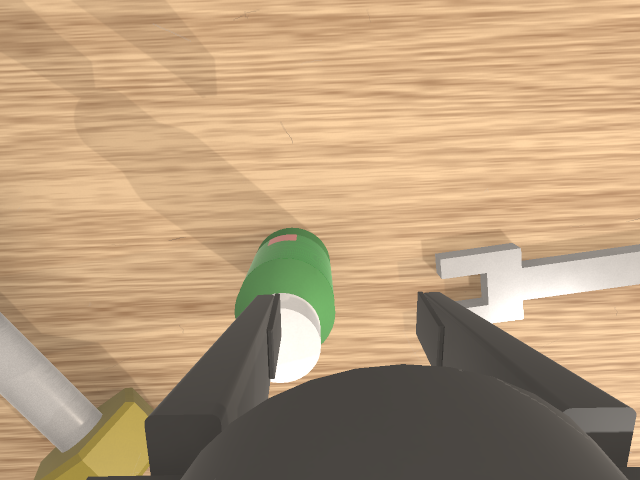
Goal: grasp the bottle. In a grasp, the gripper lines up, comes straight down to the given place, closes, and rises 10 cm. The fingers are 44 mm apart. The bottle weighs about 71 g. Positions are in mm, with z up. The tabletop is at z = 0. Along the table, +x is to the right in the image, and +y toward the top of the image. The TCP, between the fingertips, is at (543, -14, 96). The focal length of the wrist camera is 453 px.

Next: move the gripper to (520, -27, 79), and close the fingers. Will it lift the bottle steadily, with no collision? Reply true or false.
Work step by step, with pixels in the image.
Open fingertips: (223, 327) and (343, 326)
Their height above the table: 79 mm
Way in: clear.
The fingers overlap it by 14 mm from their tips.
Width at the pads: 27 mm
Once gripped, the pads press on it head-on.
Weight: about 71 g
Center of mass: (288, 291), 1 mm horizontally from the middle of where it's gripped
The pads can hold that.
Answer: true
